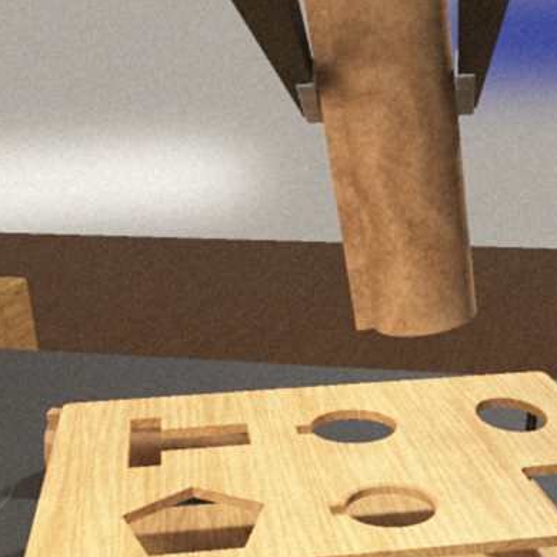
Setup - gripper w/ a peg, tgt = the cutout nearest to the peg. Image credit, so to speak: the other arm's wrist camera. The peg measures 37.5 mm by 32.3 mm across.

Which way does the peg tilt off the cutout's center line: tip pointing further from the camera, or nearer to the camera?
further
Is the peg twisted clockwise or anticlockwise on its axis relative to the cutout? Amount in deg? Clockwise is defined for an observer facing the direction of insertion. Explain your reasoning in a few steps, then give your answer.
Across its tip, its midline runs from (366, 325) to (484, 310)
Matched to the cutout, that would run from (367, 330) to (481, 304)
So it's rolled about 17° clockwise
So: 17 degrees clockwise
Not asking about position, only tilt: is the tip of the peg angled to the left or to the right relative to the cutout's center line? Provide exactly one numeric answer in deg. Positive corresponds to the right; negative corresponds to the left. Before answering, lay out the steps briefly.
Tip at (424, 317)
50 mm back along its center line: (404, 151)
If it were straight, that would be at (431, 148)
The difference has a component of 27.2 px to the left
At about 3.47 px/mm, that's 27.2 / 3.47 = 7.8 mm
Its tail end leans asin(7.8 / 50) = 9° that way, so its tip points to the right
So: 9
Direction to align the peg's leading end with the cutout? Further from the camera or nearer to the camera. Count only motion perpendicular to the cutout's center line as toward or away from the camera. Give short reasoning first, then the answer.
Tip at (424, 317), cutout at (390, 504)
Gap along the axis ≈ 68.2 mm
Pushed straight in, it lands at (416, 507)
Its miss has a component of 2.9 px nearer to the camera
Scale that way ≈ 1.33 px/mm
Offset = 2.9 / 1.33 = 2.2 mm
So: further
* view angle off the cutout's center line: 62 degrees
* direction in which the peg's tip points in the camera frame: [0.18, 0.85, 0.49]
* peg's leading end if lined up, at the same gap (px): (395, 315)
